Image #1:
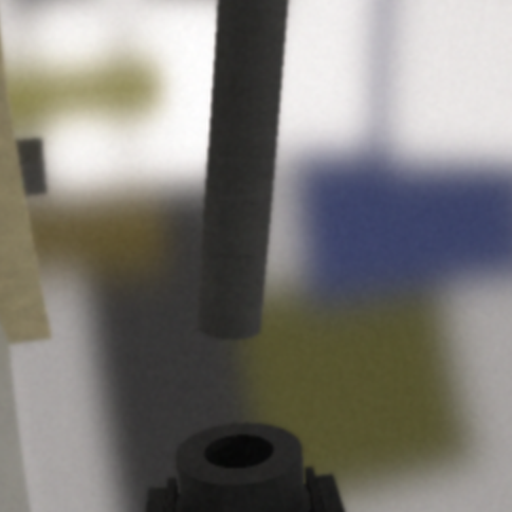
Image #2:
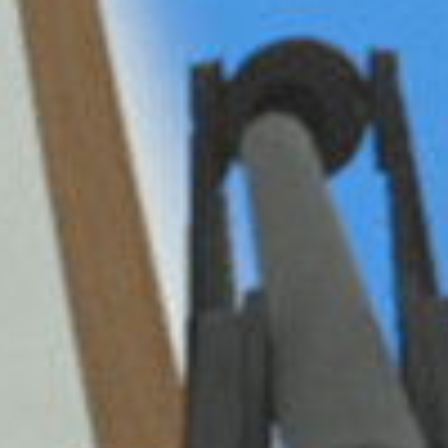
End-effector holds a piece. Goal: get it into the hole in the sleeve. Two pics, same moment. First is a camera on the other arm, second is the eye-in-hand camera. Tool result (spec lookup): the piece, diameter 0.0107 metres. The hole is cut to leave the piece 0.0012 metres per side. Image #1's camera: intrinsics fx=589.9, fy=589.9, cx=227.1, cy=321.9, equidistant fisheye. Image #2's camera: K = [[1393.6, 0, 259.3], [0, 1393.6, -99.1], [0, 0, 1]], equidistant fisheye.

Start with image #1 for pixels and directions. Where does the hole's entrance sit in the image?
(238, 450)
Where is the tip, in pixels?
(228, 326)
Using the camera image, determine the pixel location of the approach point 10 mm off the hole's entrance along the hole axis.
(235, 401)
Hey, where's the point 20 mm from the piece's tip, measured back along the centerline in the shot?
(237, 208)
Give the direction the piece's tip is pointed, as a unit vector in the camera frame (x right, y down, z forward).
[-0.07, 0.92, 0.38]
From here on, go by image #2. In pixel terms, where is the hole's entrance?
(289, 119)
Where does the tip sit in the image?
(276, 148)
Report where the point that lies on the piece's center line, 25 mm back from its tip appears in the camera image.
(285, 188)
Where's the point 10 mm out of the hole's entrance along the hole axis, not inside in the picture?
(284, 125)
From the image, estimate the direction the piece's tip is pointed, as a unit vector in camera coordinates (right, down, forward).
[-0.04, -0.04, 1.00]
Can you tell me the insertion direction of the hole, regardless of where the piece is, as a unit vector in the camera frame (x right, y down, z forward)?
[0.11, 0.05, 0.99]
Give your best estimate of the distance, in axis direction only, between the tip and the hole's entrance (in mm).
24.6 mm
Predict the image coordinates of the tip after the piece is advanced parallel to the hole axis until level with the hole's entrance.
(289, 130)
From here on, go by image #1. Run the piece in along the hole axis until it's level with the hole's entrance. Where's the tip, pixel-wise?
(238, 455)
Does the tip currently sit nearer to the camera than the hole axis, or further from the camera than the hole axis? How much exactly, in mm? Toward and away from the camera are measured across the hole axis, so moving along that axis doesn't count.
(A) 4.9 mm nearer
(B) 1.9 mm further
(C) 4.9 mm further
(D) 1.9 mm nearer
D
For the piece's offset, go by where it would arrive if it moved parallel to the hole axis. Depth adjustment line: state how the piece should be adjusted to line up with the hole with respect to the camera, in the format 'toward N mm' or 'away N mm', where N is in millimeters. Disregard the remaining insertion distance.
away 1.9 mm
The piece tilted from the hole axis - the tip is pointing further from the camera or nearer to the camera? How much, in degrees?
Further, 6 deg
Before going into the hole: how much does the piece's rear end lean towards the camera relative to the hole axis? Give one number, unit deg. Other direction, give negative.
6
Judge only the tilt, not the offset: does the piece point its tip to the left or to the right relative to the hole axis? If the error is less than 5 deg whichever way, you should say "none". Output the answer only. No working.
Left
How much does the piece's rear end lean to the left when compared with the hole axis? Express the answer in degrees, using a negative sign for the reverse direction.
-8
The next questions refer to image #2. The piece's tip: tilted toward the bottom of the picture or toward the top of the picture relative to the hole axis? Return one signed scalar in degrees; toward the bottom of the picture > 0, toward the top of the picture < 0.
-5
